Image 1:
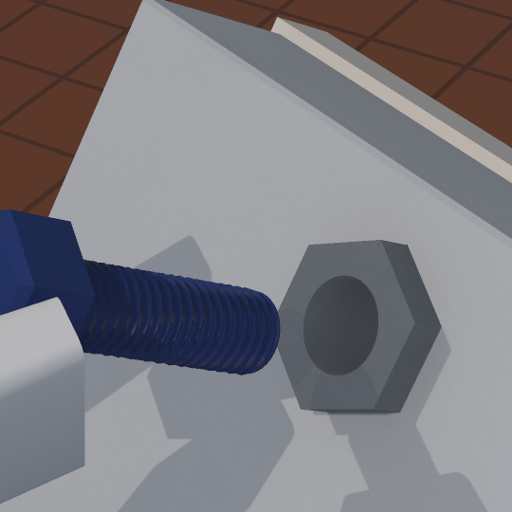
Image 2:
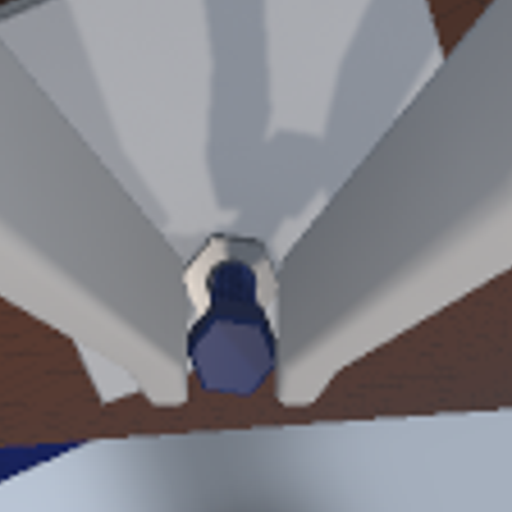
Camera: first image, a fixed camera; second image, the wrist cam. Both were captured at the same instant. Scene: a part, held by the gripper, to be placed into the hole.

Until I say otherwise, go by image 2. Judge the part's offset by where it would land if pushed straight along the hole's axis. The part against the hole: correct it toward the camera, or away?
away
